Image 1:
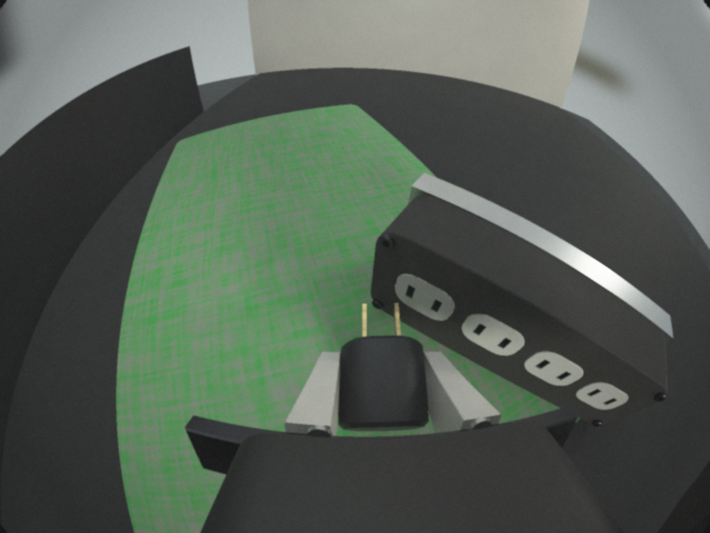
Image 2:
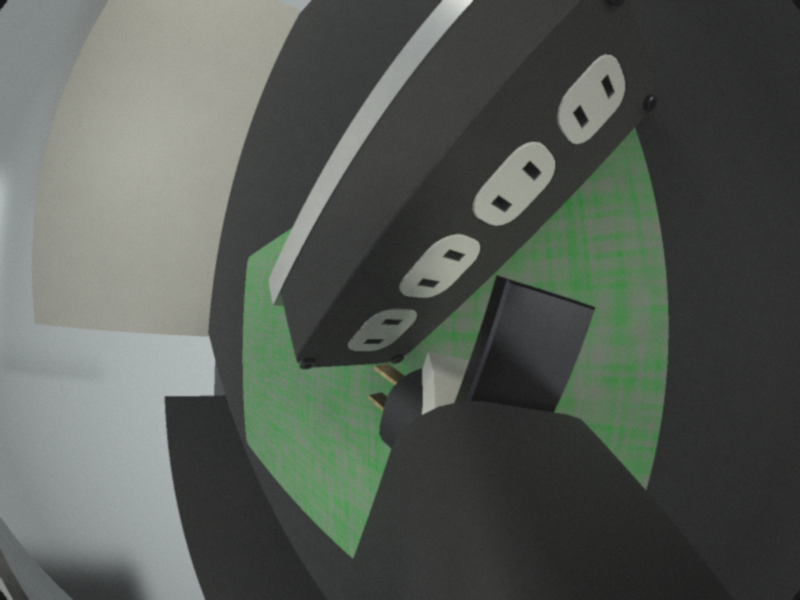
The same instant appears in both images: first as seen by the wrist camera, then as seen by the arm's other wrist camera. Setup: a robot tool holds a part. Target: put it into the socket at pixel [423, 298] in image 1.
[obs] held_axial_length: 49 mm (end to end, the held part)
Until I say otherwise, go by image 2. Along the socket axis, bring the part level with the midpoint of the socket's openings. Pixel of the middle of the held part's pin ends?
(365, 350)
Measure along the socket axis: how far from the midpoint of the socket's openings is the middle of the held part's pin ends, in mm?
13.2 mm
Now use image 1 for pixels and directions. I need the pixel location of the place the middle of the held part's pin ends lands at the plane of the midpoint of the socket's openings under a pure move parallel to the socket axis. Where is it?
(396, 284)
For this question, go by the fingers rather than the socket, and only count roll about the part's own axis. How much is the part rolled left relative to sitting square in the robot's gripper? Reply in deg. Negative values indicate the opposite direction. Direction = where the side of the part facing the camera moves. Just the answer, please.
4
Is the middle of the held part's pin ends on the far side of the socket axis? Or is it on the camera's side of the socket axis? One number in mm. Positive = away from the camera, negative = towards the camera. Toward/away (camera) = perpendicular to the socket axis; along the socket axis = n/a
2.5
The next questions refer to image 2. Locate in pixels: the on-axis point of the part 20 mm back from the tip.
(412, 408)
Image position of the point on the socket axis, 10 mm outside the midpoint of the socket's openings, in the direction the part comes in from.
(392, 355)
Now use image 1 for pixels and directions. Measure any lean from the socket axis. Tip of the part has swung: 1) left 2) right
1
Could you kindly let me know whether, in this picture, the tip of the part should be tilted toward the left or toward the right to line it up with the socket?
The tip should be tilted toward the right.
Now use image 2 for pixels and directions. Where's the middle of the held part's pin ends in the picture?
(377, 380)
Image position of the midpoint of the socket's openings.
(382, 332)
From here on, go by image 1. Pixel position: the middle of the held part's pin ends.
(380, 306)
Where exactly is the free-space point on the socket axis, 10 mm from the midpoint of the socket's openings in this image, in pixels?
(412, 316)
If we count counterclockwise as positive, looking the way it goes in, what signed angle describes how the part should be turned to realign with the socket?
-4°
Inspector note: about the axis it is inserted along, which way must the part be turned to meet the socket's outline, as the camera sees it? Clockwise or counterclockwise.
clockwise
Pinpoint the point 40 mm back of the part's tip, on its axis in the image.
(383, 405)
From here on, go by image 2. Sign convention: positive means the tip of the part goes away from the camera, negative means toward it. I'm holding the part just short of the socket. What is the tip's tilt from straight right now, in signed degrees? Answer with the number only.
26
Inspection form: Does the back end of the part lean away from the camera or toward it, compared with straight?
The back end leans 26° toward the camera.
